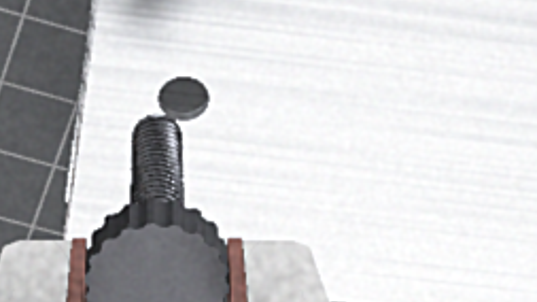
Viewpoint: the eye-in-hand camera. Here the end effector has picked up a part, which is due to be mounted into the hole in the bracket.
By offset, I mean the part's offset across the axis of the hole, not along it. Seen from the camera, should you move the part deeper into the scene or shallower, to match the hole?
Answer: Deeper
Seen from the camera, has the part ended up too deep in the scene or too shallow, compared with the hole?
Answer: Too shallow
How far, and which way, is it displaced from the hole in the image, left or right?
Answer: 3 mm left
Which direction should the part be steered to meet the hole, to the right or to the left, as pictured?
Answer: It should be steered to the right.
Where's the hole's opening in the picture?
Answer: (183, 98)
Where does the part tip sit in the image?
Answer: (157, 134)
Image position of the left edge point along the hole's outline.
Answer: (157, 99)
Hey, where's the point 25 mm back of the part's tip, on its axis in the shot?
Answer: (157, 278)
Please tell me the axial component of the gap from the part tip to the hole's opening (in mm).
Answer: 12 mm
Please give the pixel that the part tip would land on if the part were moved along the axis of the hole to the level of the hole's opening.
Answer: (157, 77)
